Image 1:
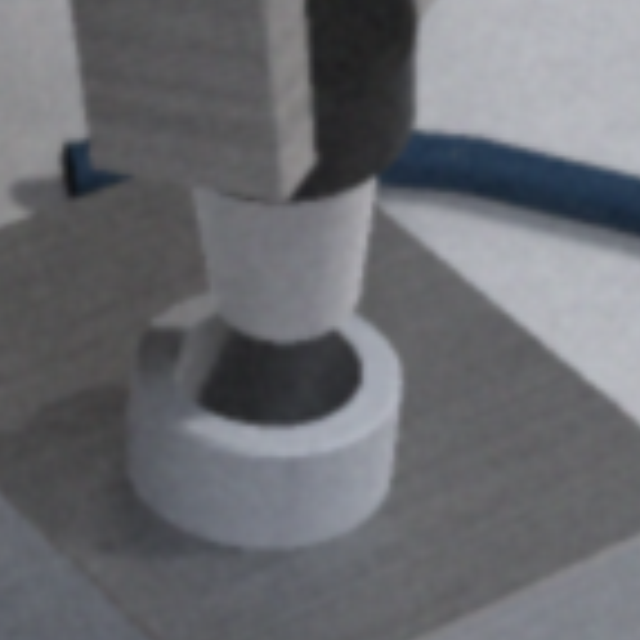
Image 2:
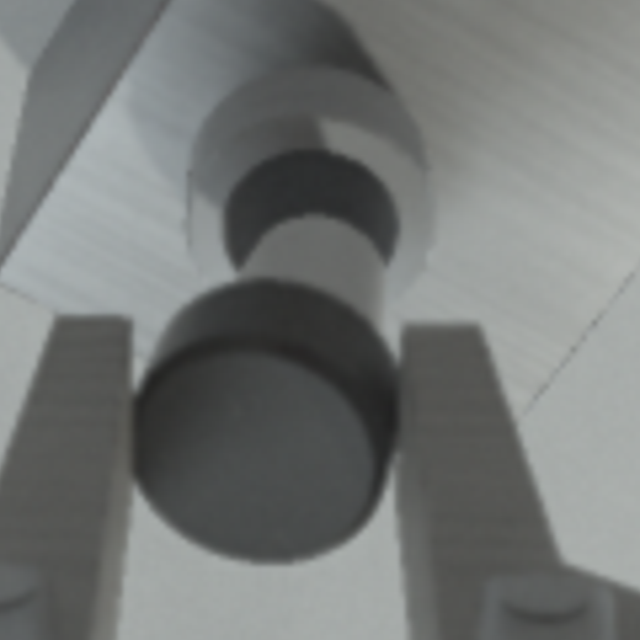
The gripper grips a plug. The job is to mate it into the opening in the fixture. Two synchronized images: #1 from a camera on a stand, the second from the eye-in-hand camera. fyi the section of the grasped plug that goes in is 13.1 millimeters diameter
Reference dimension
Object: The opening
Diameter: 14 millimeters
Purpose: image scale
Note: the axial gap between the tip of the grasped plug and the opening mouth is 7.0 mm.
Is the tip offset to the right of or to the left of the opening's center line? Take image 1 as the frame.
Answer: right
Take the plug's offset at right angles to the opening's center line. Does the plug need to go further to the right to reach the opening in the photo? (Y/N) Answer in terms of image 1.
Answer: N
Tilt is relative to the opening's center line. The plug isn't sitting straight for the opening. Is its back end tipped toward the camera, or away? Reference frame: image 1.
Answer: Toward
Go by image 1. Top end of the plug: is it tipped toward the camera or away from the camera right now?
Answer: toward
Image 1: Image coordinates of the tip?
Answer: (285, 287)
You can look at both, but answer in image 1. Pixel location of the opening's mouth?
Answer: (267, 366)
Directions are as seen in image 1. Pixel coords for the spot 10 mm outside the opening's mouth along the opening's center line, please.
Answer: (277, 256)
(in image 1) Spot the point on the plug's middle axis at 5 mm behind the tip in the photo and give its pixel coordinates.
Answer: (284, 238)
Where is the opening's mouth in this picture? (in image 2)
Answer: (310, 229)
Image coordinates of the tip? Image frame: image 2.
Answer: (318, 279)
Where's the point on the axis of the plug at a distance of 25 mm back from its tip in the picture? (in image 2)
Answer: (257, 446)
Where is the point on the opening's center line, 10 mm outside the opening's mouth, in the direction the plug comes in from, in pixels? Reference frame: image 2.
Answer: (311, 291)
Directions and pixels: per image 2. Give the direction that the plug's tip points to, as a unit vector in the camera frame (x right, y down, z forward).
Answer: [0.20, -0.48, 0.85]
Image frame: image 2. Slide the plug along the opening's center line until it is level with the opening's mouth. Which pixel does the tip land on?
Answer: (317, 236)
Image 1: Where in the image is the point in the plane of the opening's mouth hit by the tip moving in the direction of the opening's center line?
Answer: (278, 364)
